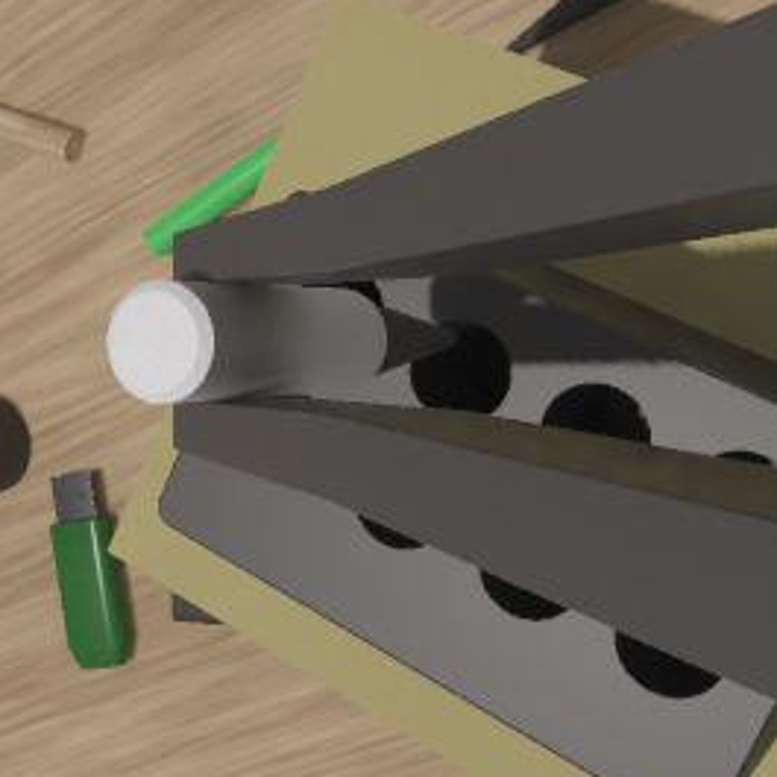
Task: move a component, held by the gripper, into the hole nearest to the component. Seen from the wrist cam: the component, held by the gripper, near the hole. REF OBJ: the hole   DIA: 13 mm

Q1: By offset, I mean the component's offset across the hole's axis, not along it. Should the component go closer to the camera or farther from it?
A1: Closer
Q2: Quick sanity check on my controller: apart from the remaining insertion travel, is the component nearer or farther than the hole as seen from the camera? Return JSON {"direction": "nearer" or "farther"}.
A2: {"direction": "farther"}
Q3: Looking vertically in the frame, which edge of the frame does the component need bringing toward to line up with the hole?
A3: The bottom edge
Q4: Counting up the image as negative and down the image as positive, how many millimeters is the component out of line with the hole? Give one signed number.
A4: -4 mm
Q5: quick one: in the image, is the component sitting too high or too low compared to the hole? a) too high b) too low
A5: a
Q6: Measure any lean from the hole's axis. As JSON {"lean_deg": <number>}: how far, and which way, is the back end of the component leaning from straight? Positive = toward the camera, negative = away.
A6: {"lean_deg": -3}
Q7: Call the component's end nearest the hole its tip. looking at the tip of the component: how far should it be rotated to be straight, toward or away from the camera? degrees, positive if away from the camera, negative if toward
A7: +3°
